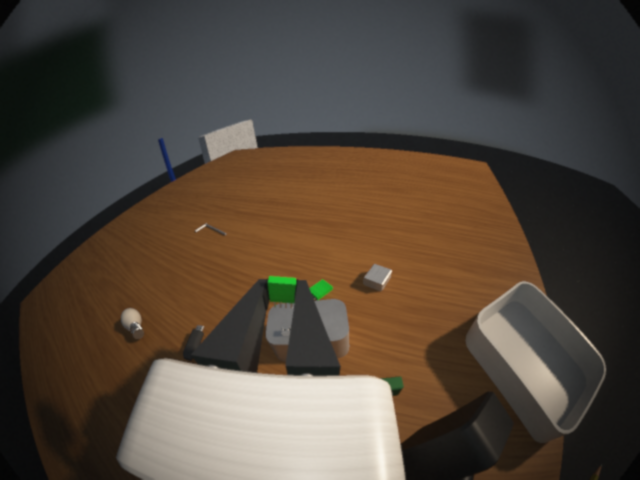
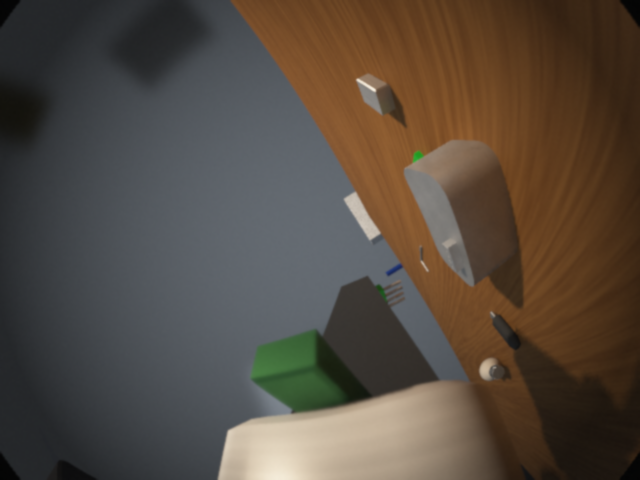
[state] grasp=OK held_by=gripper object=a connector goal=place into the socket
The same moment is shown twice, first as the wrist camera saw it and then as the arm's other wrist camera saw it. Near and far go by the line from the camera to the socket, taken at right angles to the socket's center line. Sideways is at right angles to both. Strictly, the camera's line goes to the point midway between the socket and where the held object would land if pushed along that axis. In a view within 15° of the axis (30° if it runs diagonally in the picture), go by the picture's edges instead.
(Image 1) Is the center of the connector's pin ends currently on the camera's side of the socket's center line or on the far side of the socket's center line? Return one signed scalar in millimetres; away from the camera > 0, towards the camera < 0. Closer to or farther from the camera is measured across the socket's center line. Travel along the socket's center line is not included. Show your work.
Image 1: leading end at [283, 307], socket at [291, 329]
Image 2: leading end at [402, 289], socket at [449, 258]
Let g be the gap along the axis, d the offset away from image 1's camera, and s the offset to the right in image 1
s ≈ -0.6 mm
In image 1 it looks 14.9 mm out along the axis: 0.57 g + 0.82 d = 14.9
In image 2 it looks 24.9 mm out along the axis: 0.97 g + 0.23 d - 0.1 s = 24.9
Solving: g = 25.5 mm, d = 0.4 mm
=> 0.4
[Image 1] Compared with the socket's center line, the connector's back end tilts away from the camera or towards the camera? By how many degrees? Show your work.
If it were straight, the connector would be seen about 41° from end-on
It's seen about 31° from end-on
Its back end leans 41 - 31 = 10° towards the camera, so its leading end points away from the camera
=> towards, 10°
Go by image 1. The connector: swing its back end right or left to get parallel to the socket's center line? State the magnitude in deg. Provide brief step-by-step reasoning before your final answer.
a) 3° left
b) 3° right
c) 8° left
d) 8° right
Leading end at [283, 307]
20 mm back along its center line: [282, 289]
If it were straight, that would be at [276, 286]
The difference has a component of 4.9 px right
At about 1.73 px/mm, that's 4.9 / 1.73 = 2.8 mm
Its back end leans asin(2.8 / 20) = 8° that way, so its leading end points left
=> c
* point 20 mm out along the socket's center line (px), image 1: [286, 312]
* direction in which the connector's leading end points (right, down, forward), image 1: [-0.10, 0.73, 0.68]
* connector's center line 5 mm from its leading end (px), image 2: [393, 294]
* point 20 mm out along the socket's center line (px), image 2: [412, 282]
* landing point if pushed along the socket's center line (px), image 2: [449, 259]
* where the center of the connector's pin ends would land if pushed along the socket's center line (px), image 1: [290, 329]
